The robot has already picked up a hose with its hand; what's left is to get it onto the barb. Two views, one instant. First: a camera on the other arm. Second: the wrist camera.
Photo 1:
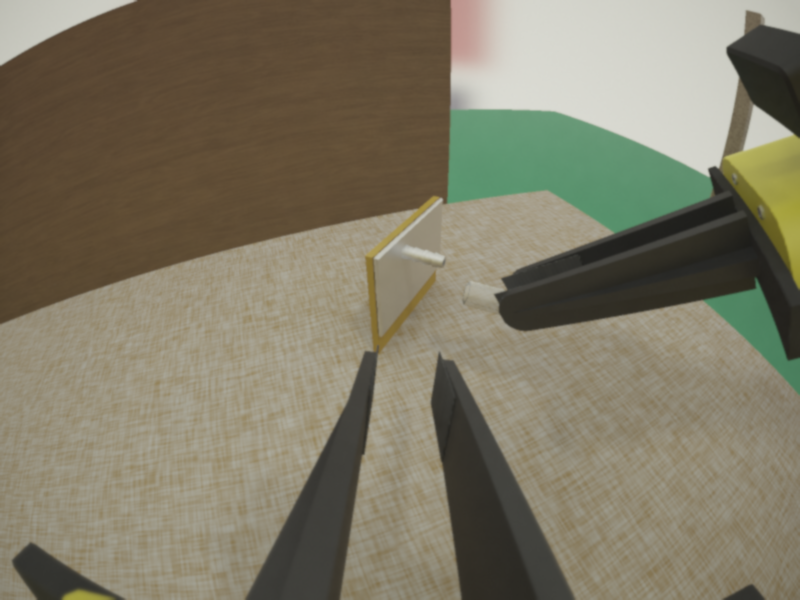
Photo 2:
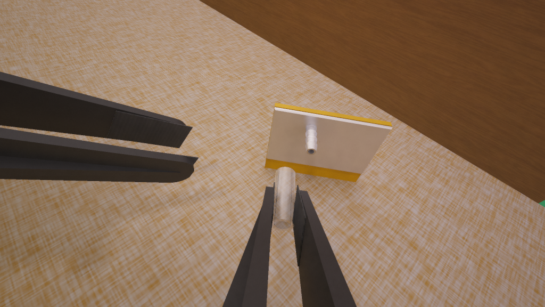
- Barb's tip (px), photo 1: (444, 262)
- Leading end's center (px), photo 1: (466, 292)
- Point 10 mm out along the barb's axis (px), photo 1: (459, 266)
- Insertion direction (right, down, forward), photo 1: [-0.87, -0.29, 0.40]
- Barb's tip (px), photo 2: (311, 151)
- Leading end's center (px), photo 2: (285, 173)
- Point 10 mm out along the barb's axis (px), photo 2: (311, 162)
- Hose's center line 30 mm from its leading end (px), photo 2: (283, 212)
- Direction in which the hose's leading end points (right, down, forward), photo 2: [0.08, -0.71, 0.69]
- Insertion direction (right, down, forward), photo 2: [0.10, -0.73, 0.68]
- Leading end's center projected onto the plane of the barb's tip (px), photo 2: (287, 151)
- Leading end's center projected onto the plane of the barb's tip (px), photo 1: (432, 282)
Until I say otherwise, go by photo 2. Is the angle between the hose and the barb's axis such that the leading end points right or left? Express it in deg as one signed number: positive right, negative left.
-1
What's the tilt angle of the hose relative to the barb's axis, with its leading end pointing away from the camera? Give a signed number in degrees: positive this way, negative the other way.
1
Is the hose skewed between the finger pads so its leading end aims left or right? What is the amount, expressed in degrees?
0°
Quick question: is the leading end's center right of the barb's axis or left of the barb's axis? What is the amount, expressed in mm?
Left, 17 mm
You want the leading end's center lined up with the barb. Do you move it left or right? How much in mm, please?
Right, 17 mm
